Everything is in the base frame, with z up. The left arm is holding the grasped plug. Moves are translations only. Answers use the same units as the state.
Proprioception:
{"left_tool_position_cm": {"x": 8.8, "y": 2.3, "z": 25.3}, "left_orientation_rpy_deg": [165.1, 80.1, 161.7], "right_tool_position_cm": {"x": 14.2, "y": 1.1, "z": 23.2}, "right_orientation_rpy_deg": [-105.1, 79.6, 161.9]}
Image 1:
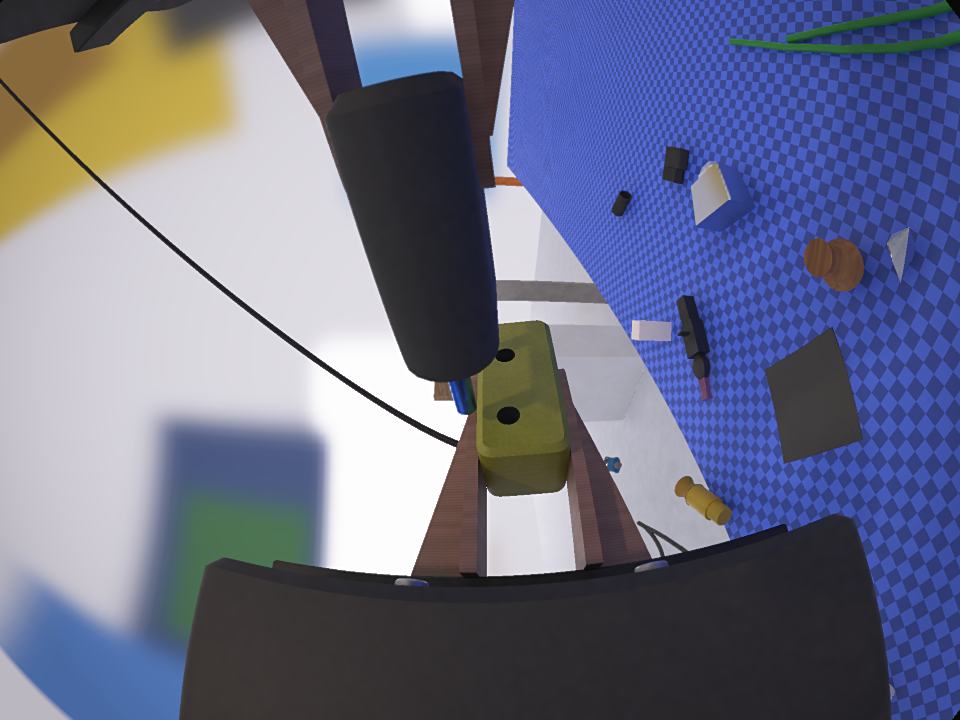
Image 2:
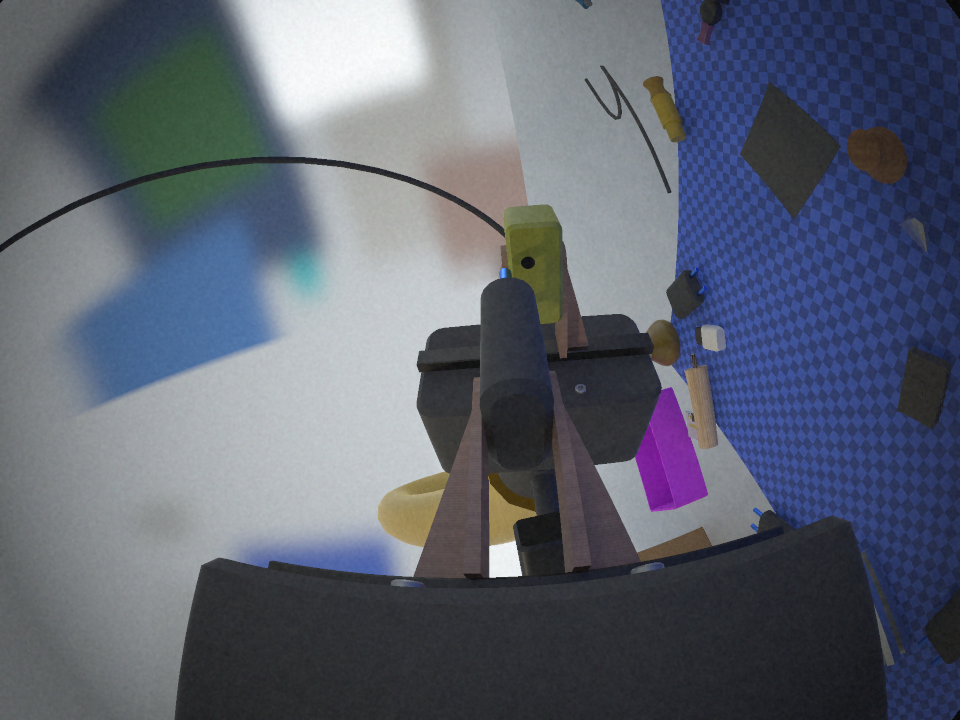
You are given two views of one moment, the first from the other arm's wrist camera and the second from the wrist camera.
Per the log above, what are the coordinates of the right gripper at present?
{"x": 14.2, "y": 1.1, "z": 23.2}
